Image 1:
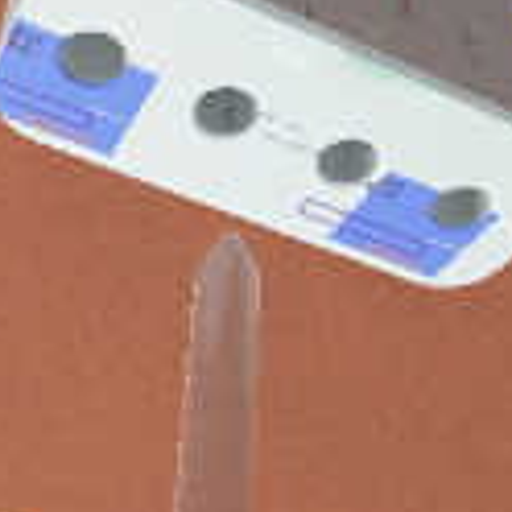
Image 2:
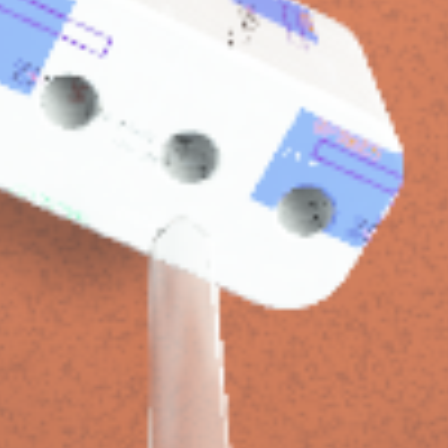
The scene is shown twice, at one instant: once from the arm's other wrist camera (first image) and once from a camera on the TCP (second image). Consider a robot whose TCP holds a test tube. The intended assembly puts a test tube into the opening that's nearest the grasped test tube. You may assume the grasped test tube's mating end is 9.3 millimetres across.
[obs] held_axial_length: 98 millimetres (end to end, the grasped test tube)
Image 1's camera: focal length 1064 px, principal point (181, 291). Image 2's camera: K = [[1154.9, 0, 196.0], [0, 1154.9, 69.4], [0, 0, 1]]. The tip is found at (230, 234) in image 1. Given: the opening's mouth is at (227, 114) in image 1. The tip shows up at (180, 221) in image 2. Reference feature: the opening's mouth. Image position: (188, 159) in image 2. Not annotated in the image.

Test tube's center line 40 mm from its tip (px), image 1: (215, 469)
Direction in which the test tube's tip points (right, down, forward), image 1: [0.08, -0.76, 0.64]
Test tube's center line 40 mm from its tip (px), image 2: (186, 379)
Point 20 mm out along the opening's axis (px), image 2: (187, 211)
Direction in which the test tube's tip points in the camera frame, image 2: [-0.03, -0.37, 0.93]
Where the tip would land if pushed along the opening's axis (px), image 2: (183, 154)
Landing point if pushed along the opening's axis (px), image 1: (233, 119)

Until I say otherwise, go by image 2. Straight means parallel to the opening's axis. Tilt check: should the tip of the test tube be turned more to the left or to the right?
right

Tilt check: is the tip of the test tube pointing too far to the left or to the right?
left

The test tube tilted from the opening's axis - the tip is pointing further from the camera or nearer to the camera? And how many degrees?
Nearer, 2 deg

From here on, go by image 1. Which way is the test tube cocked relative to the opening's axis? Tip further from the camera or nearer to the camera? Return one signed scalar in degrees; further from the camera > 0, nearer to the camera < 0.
+2
